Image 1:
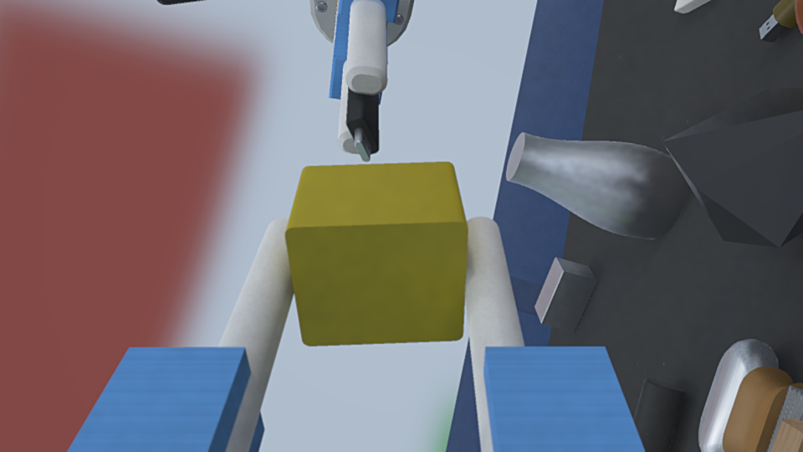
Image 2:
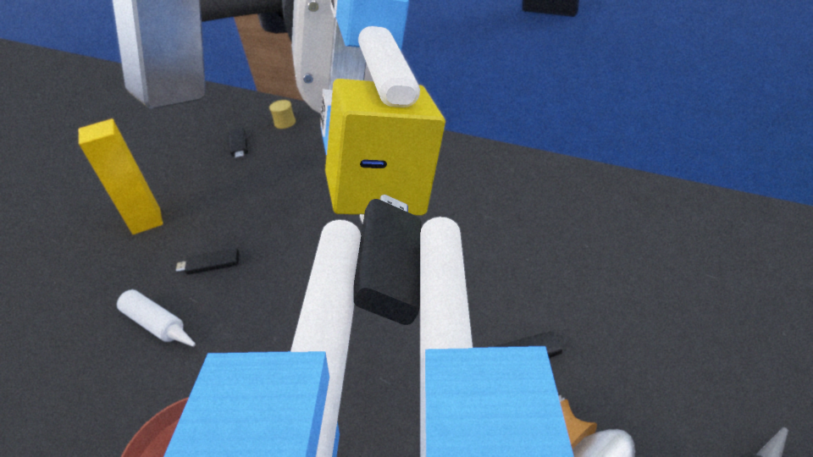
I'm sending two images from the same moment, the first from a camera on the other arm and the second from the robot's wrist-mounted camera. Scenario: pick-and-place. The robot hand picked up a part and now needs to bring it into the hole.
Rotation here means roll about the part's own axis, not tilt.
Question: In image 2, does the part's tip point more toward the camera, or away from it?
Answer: Away

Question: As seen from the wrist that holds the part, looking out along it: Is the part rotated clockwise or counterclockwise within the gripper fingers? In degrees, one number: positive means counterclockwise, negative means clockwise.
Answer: -29.5

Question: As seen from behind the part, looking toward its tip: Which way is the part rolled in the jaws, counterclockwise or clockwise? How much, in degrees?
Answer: 29.5° clockwise
